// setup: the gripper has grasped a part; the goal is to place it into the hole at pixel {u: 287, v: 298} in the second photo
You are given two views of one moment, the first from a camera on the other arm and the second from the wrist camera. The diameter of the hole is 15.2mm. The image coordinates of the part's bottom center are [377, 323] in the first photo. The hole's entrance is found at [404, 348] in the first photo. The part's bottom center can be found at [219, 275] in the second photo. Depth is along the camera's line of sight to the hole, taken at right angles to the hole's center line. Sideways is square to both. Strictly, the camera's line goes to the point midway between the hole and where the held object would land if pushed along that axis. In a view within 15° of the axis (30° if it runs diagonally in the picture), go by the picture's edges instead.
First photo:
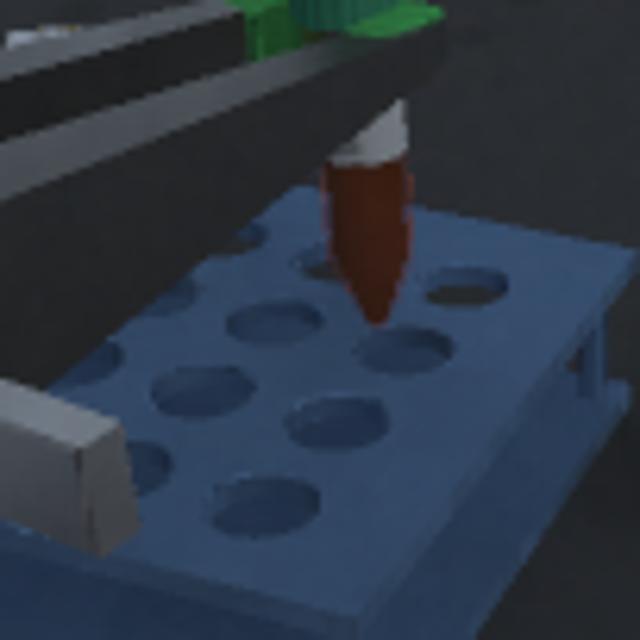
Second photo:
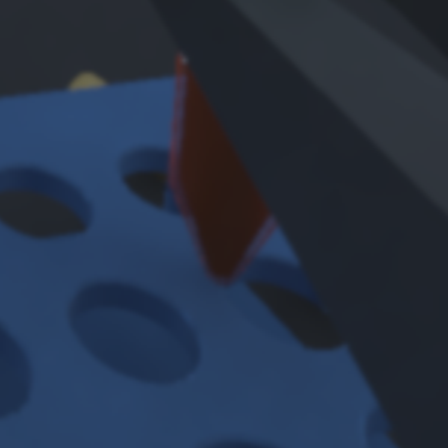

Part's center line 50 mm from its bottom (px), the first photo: [351, 28]
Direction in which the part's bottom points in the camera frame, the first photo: [0.01, 0.87, 0.50]
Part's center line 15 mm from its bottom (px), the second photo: [228, 172]
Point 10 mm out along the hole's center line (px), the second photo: [297, 228]
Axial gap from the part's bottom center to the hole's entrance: 0.6 mm
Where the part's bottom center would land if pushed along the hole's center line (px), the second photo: [219, 279]
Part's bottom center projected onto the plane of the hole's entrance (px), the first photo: [377, 327]

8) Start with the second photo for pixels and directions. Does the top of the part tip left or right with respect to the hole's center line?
Left

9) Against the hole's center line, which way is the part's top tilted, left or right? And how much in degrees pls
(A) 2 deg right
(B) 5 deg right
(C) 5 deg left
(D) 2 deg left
D
